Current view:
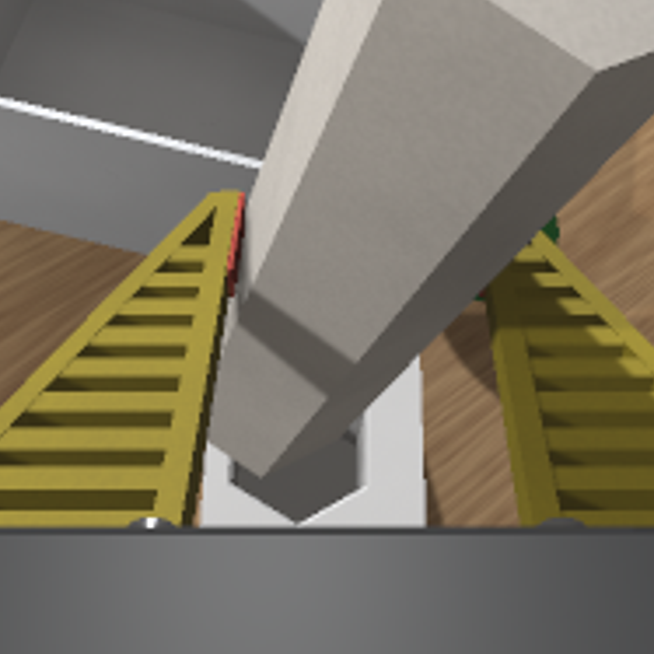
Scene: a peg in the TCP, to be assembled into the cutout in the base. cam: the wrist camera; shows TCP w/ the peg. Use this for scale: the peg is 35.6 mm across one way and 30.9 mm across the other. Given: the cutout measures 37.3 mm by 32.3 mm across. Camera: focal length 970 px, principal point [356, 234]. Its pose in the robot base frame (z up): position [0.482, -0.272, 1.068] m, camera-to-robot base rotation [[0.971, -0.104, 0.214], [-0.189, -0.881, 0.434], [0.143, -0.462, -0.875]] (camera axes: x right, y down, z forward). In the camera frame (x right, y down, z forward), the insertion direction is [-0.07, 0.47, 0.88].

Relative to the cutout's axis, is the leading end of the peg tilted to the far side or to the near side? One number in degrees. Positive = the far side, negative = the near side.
1

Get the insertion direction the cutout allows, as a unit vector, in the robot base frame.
[0.07, -0.01, -1.00]

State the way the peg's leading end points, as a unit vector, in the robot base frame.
[-0.13, 0.03, -0.99]

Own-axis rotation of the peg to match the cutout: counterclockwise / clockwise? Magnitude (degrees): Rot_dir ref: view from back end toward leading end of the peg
0°

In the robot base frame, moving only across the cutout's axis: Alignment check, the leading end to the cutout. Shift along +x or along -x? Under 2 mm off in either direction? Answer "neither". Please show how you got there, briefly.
Move right ≈ 8.0 mm, along [0.98, -0.18, 0.07]
Move to the far side ≈ -0.2 mm, along [0.18, 0.98, 0.00]
x: 8.0 × 0.98 + -0.2 × 0.18 = 7.8 mm
Answer: +x

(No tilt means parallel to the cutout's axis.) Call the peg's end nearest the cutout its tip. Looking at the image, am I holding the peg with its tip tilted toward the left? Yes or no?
Yes

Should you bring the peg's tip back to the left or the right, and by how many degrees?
The right, 12°
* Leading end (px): [265, 392]
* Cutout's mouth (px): [299, 445]
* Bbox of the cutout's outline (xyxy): [231, 377, 365, 518]
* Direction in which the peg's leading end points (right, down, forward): [-0.27, 0.44, 0.85]
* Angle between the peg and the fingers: 65°

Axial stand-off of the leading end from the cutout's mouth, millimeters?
Hard to tell at this size: probably 26 to 51 mm. A closer look would help.
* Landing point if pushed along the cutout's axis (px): [267, 445]
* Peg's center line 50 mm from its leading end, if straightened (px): [262, 293]
